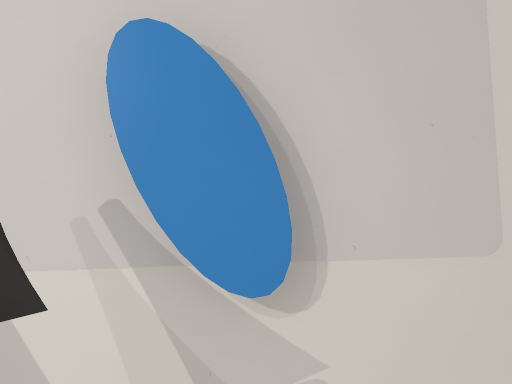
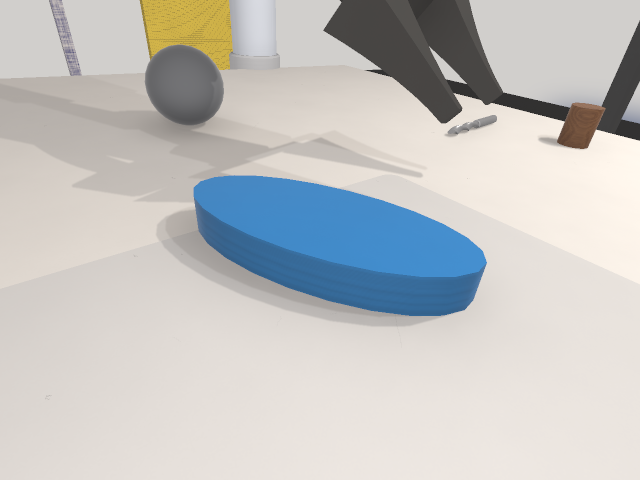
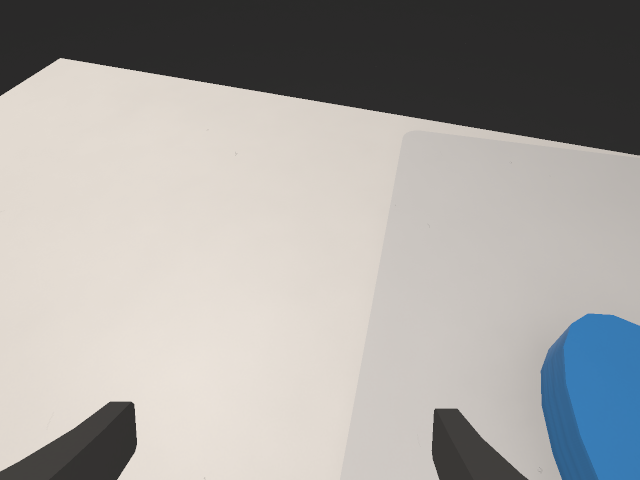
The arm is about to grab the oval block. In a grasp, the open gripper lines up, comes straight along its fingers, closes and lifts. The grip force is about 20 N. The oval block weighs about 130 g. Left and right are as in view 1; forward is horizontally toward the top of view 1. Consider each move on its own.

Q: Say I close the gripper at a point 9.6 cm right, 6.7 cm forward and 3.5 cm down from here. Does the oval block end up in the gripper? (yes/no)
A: no

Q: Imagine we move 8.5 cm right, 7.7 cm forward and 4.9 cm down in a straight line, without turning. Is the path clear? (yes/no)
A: no

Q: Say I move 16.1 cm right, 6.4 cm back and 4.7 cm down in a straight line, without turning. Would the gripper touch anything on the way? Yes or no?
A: Yes
